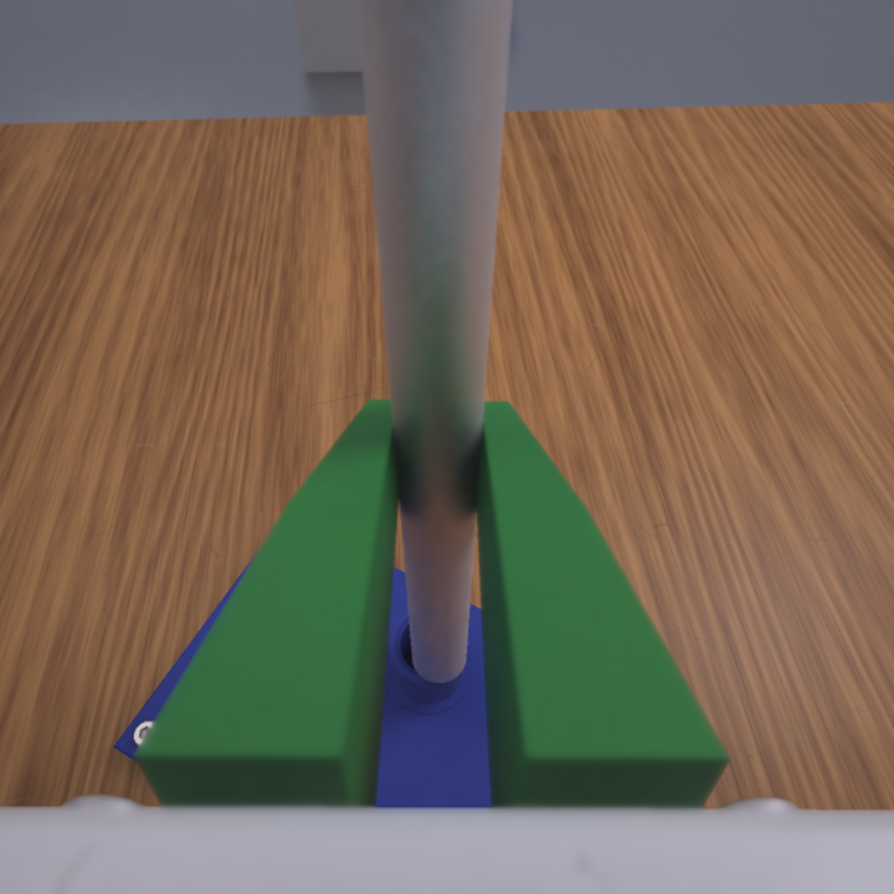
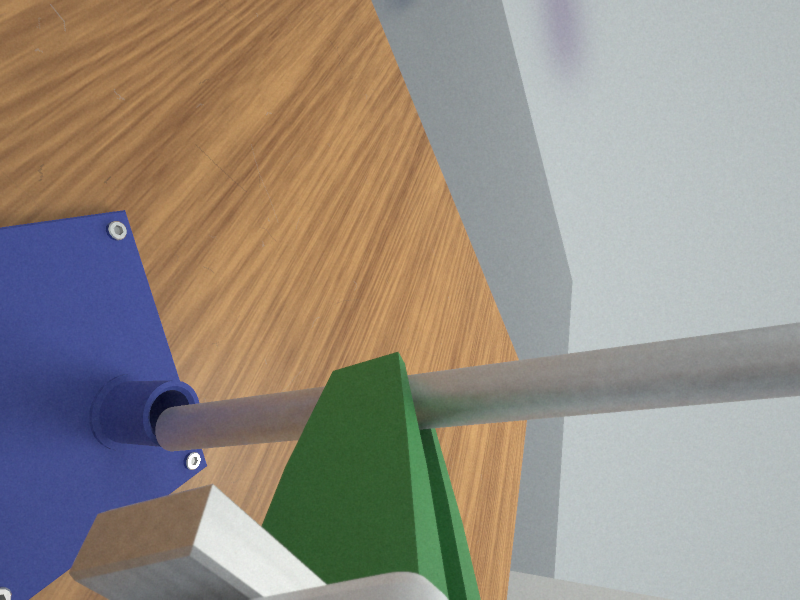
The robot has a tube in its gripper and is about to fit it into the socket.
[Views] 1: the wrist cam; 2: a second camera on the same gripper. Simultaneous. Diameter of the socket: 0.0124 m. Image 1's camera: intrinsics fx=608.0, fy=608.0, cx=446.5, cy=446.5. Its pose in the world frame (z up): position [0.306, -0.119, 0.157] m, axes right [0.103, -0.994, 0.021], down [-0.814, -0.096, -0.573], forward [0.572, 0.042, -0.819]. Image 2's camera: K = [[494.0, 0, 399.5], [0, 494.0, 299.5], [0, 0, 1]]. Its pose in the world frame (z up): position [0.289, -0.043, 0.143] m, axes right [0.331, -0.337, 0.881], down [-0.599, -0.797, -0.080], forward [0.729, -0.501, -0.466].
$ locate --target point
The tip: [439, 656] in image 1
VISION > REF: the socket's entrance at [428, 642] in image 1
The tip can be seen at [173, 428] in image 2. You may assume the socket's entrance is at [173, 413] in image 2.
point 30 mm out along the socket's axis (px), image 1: [427, 589]
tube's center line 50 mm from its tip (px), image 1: [438, 516]
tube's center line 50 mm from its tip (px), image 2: [335, 410]
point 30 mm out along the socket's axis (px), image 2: [256, 416]
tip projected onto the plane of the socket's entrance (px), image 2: [171, 428]
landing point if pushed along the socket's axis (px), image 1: [439, 657]
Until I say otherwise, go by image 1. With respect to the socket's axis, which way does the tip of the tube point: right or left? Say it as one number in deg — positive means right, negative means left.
1
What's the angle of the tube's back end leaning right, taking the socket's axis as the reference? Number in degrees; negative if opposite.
-1
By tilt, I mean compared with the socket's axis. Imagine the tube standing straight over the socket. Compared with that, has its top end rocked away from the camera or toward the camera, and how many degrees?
Away from the camera, 8 degrees.
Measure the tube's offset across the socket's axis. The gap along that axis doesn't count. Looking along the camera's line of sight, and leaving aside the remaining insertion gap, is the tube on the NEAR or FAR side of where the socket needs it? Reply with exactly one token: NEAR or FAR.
NEAR
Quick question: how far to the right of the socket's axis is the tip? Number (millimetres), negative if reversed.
2.4
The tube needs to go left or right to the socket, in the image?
Left
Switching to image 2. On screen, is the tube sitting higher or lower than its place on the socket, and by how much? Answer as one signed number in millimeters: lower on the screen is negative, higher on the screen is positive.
-3.9 mm
